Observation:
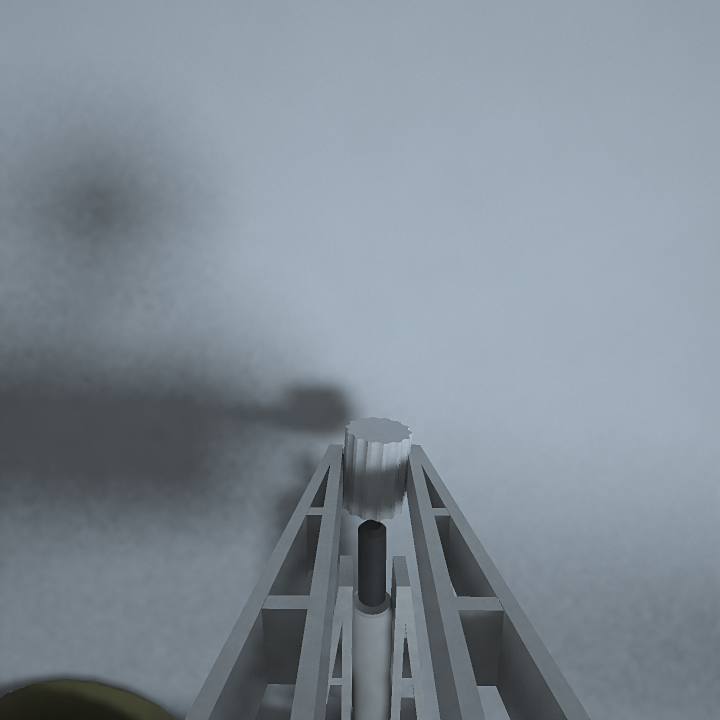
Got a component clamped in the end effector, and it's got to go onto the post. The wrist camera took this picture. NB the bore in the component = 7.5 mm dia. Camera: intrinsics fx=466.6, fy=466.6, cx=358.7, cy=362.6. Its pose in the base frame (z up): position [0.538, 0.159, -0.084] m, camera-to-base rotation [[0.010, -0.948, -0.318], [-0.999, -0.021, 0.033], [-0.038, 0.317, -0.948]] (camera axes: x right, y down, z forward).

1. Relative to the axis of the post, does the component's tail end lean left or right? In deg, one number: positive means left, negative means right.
-4
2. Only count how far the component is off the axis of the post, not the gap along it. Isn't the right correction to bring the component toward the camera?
Yes
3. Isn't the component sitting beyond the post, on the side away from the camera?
Yes
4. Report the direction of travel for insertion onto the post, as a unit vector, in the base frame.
[-1.00, -0.01, 0.04]
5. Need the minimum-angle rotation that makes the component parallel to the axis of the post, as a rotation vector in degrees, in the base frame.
[0, -1, 4]
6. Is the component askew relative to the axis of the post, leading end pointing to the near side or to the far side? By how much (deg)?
1 degree to the near side
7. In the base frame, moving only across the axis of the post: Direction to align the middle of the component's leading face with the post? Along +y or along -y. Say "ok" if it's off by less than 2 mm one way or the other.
ok
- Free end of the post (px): (372, 524)
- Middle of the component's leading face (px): (372, 502)
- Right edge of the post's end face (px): (381, 524)
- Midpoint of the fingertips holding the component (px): (374, 464)
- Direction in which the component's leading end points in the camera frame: [-0.07, 0.96, 0.26]
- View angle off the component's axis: 59 degrees
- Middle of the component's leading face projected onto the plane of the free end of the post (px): (372, 521)
